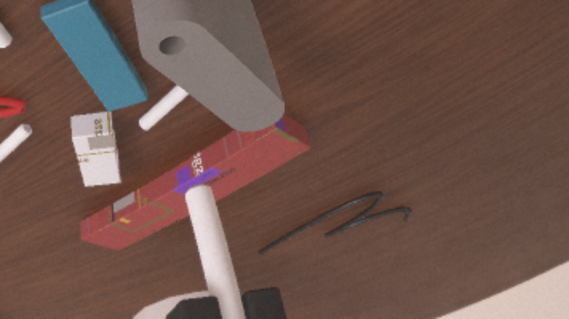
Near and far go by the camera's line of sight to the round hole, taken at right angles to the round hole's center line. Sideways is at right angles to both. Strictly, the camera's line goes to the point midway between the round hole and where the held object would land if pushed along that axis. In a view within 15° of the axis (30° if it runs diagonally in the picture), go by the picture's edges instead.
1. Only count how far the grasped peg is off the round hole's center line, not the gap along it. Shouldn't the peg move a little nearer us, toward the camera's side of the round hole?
No
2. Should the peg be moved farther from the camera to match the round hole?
Yes
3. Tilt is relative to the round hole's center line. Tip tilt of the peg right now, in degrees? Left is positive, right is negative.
+7.2°
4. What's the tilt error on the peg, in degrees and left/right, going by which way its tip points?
7.2° left
